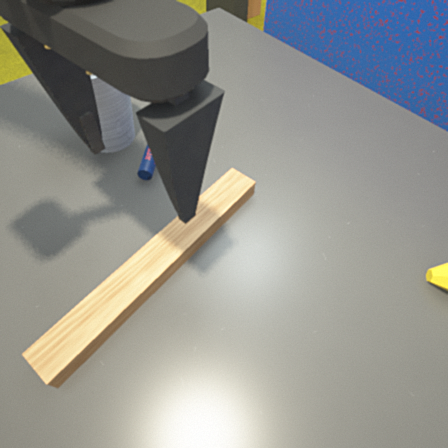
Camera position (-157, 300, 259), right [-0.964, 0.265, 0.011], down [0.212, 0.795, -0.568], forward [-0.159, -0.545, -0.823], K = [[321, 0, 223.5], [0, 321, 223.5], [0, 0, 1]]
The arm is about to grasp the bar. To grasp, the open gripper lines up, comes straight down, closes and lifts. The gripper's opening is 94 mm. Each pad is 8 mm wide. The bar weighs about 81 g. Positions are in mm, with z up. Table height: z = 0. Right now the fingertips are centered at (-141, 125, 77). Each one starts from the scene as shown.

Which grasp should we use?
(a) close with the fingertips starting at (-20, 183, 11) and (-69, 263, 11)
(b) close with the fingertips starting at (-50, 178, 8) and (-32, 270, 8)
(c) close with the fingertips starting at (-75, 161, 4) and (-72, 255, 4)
(a)

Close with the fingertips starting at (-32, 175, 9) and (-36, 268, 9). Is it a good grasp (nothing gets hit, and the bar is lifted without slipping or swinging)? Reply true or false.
false

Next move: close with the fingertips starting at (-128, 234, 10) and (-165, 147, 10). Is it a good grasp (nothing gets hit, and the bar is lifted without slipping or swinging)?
No.

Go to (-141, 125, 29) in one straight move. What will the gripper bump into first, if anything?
Nothing

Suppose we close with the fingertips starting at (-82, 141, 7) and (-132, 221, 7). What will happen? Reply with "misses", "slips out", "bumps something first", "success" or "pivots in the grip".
success

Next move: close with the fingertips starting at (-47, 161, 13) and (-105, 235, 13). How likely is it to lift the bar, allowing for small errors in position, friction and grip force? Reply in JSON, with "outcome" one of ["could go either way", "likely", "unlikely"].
{"outcome": "likely"}
